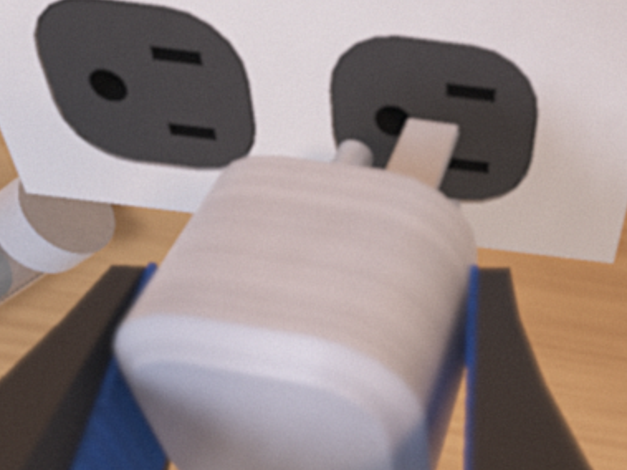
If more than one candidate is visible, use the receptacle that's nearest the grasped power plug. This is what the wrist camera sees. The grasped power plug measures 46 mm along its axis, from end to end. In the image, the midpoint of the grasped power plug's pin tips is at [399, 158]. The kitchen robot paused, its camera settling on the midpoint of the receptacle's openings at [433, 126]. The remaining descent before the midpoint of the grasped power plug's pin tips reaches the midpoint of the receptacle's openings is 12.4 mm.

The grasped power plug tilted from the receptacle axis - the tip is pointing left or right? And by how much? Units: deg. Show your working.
Tip at [399, 158]
30 mm back along its center line: [324, 329]
If it were straight, that would be at [353, 323]
The difference has a component of 27.6 px left
At about 9.27 px/mm, that's 27.6 / 9.27 = 3.0 mm
Its rear end leans asin(3.0 / 30) = 6° that way, so its tip points right
Answer: right, 6°
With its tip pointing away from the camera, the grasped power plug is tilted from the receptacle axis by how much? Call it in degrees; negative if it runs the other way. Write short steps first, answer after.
If it were straight, the grasped power plug would be seen about 38° from end-on
It's seen about 43° from end-on
Its rear end leans 43 - 38 = 5° away from the camera, so its tip points toward the camera
Answer: -5
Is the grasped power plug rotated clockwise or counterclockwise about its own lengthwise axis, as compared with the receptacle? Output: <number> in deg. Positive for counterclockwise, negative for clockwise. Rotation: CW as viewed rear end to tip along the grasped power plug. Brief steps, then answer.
Across its tip, its midline runs from [340, 150] to [459, 167]
Matched to the receptacle, that would run from [339, 147] to [459, 170]
So it's rolled about 4° counterclockwise
Answer: 4
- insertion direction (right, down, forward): [0.07, -0.72, 0.69]
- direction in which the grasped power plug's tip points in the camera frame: [0.18, -0.74, 0.65]
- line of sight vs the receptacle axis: 36°
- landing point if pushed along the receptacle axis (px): [413, 107]
